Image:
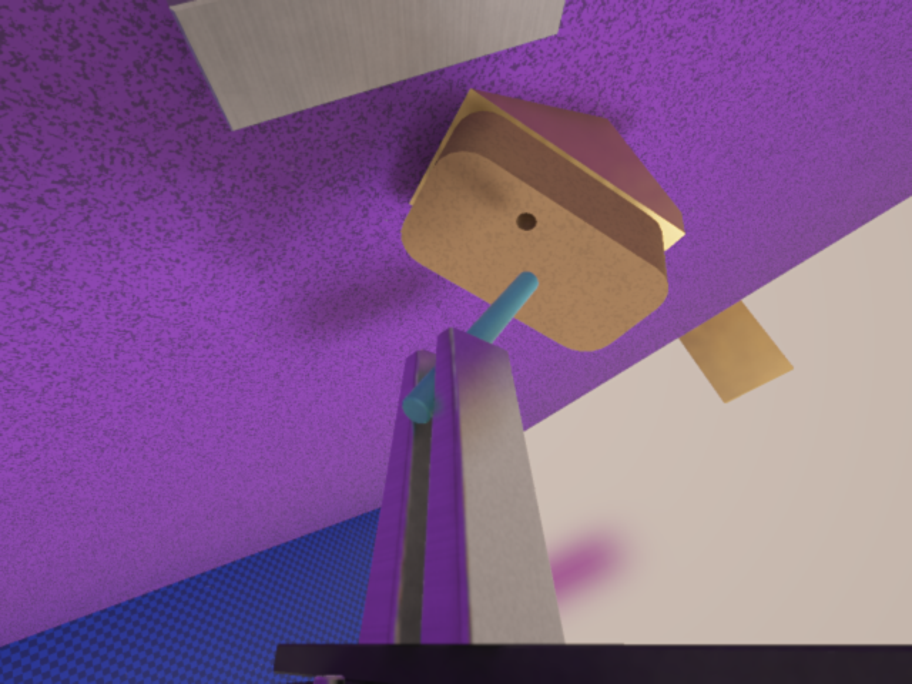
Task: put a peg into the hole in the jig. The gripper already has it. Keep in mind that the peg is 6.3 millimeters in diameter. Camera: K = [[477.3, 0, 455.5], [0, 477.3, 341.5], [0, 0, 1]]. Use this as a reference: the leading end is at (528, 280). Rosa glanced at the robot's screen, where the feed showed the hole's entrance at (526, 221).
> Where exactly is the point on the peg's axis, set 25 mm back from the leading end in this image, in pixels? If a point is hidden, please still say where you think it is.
(491, 323)
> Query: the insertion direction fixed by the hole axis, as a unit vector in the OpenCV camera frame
[0.23, -0.71, 0.66]
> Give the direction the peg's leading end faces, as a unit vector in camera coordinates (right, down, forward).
[0.47, -0.50, 0.73]
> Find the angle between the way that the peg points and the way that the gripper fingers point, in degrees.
35.5 deg
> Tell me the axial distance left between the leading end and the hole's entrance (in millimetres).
26.0 mm
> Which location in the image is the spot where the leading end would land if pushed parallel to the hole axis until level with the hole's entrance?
(538, 229)
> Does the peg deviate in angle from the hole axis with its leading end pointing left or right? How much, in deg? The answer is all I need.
right, 15.6 deg
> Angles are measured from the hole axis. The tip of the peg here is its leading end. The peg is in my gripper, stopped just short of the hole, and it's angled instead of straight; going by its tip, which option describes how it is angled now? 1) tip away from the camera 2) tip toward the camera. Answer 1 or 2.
1
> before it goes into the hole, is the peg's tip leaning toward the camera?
no
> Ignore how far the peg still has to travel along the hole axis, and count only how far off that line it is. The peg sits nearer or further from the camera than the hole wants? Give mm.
Further, 1.9 mm.
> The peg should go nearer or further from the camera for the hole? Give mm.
Nearer, 1.9 mm.
